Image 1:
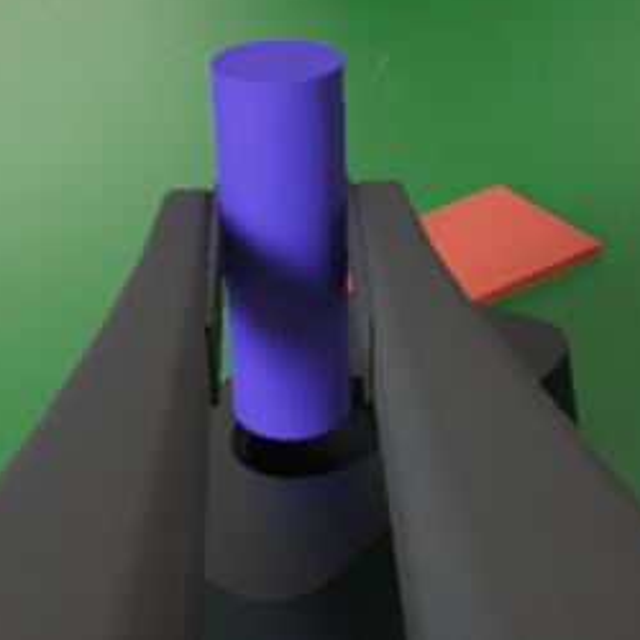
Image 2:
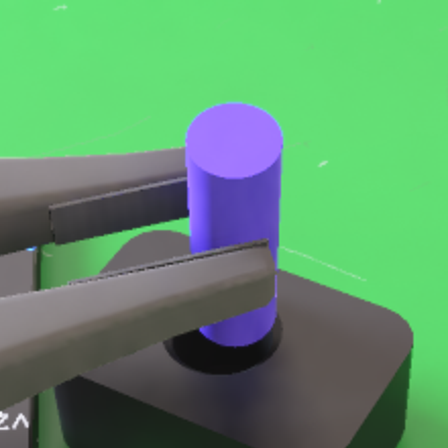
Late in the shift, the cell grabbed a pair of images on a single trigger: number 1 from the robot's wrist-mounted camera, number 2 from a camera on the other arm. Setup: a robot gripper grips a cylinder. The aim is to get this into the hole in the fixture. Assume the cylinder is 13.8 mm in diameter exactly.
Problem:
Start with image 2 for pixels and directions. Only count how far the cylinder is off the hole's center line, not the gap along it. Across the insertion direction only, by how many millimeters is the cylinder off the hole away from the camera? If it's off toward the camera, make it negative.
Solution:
+2.8 mm
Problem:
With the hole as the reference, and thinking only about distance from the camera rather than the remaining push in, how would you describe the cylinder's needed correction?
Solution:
Closer to the camera
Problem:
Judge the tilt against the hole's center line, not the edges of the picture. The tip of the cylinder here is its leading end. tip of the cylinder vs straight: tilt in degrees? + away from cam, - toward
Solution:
+11°
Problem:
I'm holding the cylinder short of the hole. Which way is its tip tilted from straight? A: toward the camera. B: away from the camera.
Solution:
B
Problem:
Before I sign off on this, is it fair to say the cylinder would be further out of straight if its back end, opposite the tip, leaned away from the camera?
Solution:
No
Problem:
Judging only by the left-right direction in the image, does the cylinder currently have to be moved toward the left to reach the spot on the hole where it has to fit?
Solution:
Yes
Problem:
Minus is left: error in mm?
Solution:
2.3 mm
